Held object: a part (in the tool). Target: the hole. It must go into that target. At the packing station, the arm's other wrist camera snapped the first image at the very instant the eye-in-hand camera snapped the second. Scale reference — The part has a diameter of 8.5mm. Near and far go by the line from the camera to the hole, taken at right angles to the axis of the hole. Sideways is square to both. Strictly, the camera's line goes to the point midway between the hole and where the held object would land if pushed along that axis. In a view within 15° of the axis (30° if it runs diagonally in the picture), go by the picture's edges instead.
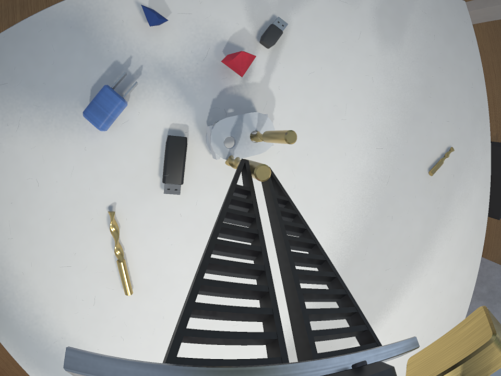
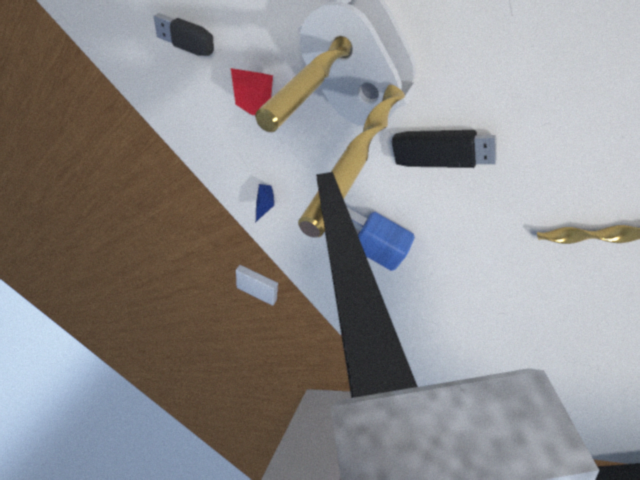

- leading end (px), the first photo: (229, 160)
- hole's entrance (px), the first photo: (230, 142)
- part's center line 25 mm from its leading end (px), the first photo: (236, 162)
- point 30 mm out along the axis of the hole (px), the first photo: (241, 143)
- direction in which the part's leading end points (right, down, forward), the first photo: [-0.27, -0.18, 0.95]
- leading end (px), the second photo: (396, 91)
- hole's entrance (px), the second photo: (368, 93)
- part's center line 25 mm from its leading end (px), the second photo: (375, 124)
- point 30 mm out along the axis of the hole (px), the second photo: (340, 128)
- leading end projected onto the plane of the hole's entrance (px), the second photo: (398, 89)
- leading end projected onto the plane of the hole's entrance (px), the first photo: (228, 160)

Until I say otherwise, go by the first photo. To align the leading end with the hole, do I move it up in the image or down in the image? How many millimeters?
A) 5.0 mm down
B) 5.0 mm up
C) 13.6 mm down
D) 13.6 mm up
D

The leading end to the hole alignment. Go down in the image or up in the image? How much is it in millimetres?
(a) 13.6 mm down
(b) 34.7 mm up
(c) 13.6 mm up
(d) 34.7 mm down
c

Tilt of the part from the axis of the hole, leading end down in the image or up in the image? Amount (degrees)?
1° down
